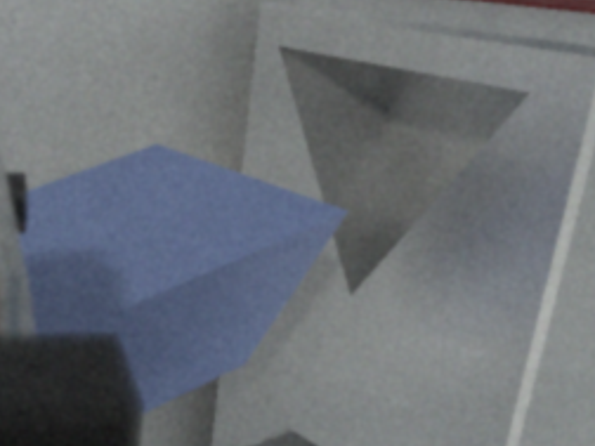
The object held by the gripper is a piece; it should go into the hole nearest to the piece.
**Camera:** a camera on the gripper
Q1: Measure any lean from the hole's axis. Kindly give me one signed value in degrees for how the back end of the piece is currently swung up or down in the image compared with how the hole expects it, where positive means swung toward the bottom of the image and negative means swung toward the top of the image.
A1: +8°
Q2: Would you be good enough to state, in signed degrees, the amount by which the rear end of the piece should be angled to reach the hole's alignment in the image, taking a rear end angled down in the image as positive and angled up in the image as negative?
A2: -8°
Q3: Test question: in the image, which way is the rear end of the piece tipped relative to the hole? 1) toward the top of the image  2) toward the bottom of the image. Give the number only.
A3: 2
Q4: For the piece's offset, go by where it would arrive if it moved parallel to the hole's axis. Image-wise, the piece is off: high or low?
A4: Low
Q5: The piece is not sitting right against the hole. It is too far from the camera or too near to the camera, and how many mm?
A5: Too far from the camera, by 5 mm.
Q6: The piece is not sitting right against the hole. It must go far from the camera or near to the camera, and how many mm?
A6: Near to the camera, by 5 mm.
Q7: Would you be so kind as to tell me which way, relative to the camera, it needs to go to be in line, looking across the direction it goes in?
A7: Toward the camera
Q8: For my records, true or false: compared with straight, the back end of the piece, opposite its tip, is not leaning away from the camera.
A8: False
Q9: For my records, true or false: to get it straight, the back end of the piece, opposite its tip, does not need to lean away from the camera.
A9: True
